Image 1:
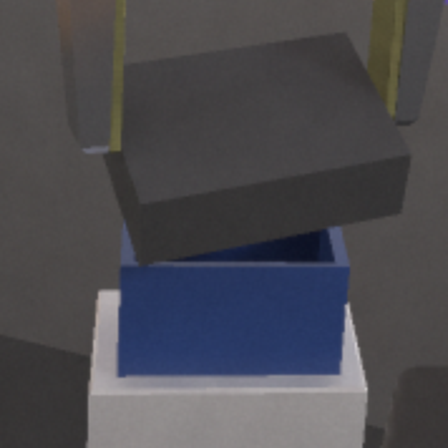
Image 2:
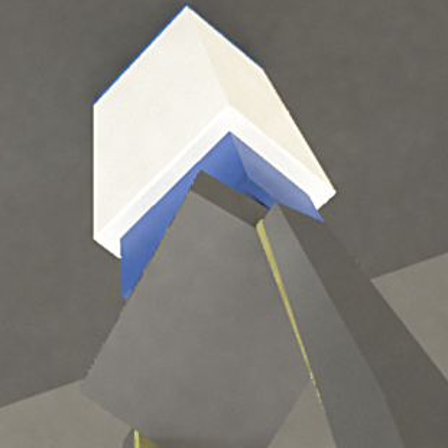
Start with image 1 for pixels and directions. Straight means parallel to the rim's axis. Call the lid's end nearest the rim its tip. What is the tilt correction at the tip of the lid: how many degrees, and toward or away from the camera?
20° toward the camera

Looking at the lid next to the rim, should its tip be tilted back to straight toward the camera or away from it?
Its tip should be tilted back toward the camera.

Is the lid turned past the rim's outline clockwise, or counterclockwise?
counterclockwise

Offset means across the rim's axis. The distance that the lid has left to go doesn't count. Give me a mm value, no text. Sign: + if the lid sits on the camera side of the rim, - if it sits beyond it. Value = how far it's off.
3.6

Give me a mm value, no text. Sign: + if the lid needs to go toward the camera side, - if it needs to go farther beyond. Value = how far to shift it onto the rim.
-3.6

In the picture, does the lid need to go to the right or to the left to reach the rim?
It needs to go to the left.

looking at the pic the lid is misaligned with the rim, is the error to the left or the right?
to the right
